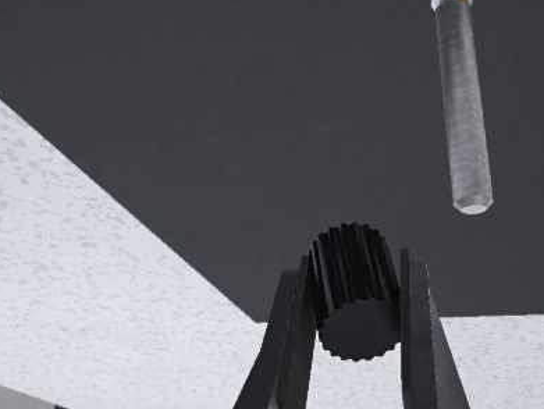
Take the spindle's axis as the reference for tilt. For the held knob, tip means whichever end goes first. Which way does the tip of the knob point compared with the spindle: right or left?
Left
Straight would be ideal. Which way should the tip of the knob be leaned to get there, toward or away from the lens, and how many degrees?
Toward the lens, 31°
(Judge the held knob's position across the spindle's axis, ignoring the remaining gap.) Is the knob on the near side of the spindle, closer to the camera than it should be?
No
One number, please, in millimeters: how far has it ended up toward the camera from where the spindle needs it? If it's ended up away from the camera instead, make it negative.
-5.9 mm
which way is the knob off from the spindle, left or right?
left
